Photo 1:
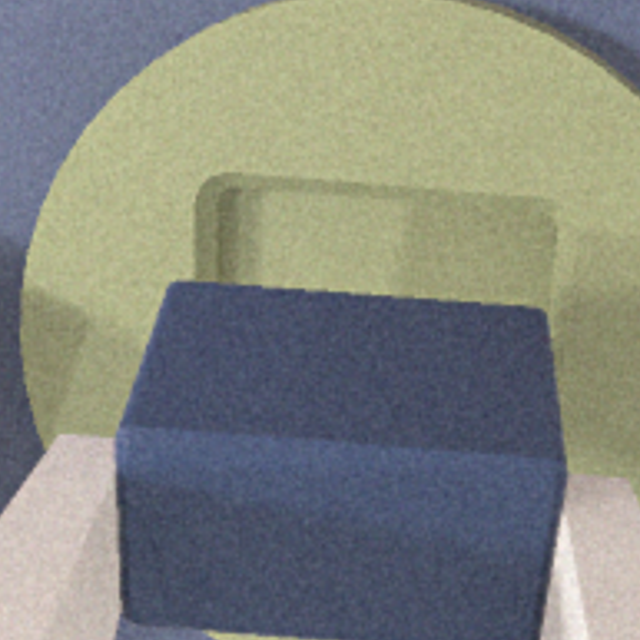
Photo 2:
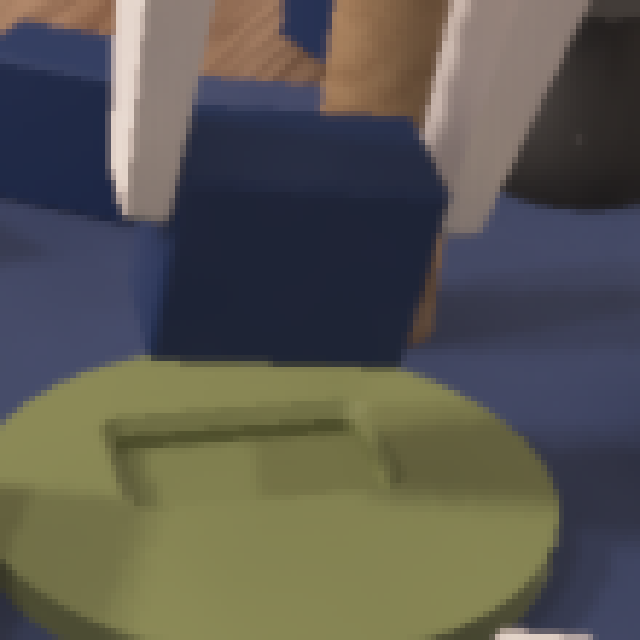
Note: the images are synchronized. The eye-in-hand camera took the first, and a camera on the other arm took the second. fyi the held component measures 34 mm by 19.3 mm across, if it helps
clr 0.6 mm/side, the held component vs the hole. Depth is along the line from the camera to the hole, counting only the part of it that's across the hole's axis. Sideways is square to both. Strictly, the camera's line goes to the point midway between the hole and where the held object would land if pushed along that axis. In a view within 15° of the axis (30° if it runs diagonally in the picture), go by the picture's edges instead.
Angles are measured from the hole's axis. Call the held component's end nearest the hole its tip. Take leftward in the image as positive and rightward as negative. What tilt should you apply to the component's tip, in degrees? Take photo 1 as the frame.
-8°

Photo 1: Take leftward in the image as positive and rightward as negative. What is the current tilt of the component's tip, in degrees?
8°

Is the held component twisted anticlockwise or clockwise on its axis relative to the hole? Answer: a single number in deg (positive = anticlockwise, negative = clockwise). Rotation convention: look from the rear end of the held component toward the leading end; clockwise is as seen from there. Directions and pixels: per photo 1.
-2

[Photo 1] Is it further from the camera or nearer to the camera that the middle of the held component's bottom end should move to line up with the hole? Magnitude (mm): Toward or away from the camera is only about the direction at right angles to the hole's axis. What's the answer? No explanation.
Nearer, 1.1 mm

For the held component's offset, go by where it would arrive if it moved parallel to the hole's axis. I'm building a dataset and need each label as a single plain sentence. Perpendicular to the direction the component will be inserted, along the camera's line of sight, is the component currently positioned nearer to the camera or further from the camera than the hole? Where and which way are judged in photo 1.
It is positioned further from the camera.

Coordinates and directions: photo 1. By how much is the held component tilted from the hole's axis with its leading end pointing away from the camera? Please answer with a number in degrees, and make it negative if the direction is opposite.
-6

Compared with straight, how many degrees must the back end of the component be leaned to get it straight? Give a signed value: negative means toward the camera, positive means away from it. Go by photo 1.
-6°

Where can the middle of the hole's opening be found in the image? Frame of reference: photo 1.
(378, 301)

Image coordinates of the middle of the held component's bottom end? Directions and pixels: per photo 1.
(351, 382)

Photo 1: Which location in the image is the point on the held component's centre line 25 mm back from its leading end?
(335, 542)

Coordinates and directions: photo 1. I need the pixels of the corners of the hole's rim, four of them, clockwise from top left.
(213, 190), (559, 219), (538, 408), (212, 376)

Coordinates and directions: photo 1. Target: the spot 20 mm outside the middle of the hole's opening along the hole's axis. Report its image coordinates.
(349, 369)

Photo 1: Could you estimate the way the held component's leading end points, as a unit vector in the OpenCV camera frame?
[0.06, -0.56, 0.83]

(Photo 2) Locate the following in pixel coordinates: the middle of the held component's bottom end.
(262, 326)

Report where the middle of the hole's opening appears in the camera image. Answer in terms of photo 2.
(250, 451)

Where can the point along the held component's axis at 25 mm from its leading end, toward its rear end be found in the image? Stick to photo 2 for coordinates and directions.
(300, 156)

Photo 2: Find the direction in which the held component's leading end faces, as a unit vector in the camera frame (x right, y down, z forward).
[-0.14, 0.72, 0.68]

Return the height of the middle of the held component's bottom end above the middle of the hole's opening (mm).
19.9 mm

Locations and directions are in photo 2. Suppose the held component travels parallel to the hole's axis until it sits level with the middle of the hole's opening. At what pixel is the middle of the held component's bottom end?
(255, 455)

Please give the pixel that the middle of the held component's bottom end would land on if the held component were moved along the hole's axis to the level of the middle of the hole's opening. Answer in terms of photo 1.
(380, 313)
